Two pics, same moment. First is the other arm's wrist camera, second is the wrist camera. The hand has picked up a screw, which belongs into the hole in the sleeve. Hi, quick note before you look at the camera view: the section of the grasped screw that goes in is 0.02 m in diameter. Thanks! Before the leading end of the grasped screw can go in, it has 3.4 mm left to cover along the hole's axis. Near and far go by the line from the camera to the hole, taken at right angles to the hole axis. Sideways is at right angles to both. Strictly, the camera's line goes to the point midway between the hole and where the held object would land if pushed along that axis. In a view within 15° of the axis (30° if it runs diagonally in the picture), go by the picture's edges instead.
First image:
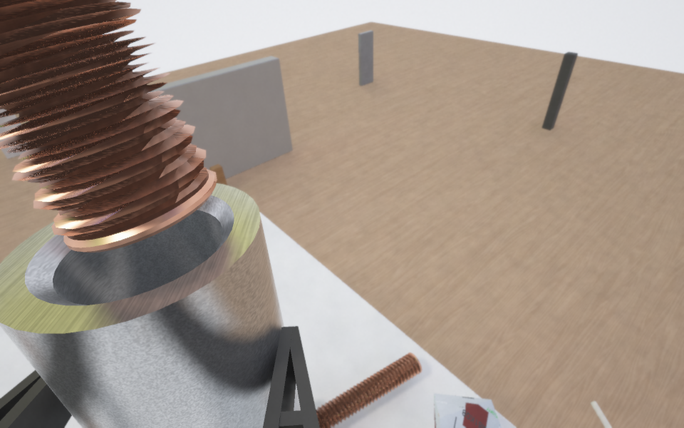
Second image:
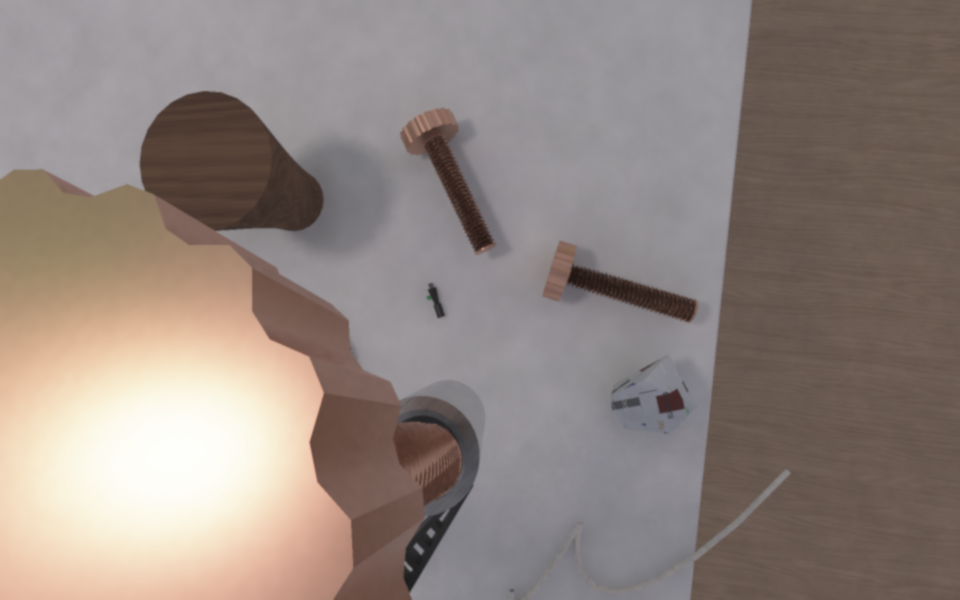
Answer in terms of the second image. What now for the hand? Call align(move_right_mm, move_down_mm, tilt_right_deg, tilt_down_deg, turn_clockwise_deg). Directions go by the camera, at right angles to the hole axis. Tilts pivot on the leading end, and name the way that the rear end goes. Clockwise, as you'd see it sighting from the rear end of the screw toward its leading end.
align(-2.1, -0.7, 6, 8, 0)
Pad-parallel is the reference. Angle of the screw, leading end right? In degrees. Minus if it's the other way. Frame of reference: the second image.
6
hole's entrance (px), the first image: (138, 236)
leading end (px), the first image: (147, 210)
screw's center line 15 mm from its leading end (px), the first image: (81, 97)
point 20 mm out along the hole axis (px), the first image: (72, 83)
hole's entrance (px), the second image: (421, 455)
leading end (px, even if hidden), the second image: (427, 460)
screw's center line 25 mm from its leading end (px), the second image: (401, 467)
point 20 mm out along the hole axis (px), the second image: (409, 472)
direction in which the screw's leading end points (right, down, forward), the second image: [0.13, 0.24, 0.96]
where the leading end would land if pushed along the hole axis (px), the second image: (428, 458)
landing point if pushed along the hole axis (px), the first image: (156, 231)
